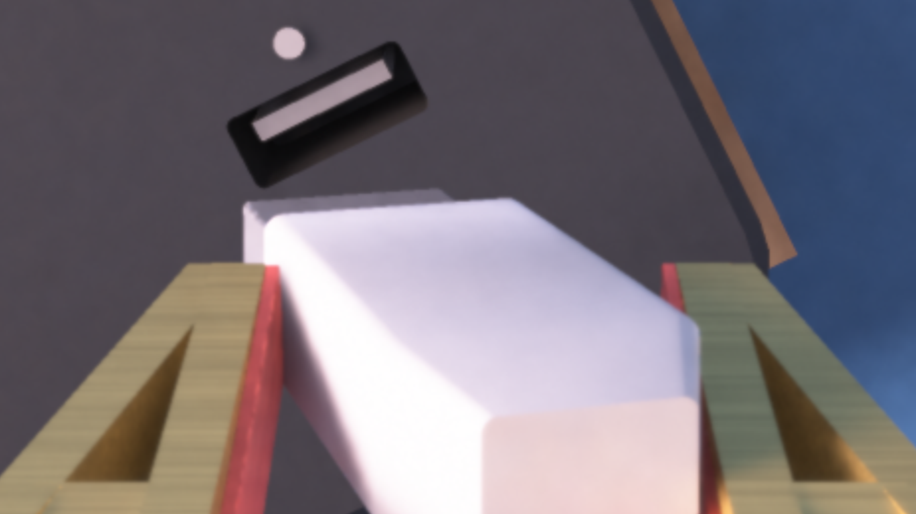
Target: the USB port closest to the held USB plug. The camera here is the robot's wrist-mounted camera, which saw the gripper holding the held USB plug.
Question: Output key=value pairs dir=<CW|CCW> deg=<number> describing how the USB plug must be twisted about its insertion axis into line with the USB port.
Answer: dir=CCW deg=27
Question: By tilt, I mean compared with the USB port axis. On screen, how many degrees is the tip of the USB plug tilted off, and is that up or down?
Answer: 3°, down
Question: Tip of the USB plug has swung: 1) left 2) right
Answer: 1
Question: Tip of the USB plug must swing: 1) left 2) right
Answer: 2
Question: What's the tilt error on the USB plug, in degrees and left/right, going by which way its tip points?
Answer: 17° left
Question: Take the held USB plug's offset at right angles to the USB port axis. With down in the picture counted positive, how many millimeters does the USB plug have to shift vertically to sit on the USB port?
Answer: -3.8 mm
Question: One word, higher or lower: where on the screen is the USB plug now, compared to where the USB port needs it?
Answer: lower
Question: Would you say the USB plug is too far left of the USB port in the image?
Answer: No
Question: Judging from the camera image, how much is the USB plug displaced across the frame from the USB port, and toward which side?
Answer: 1.9 mm toward the right
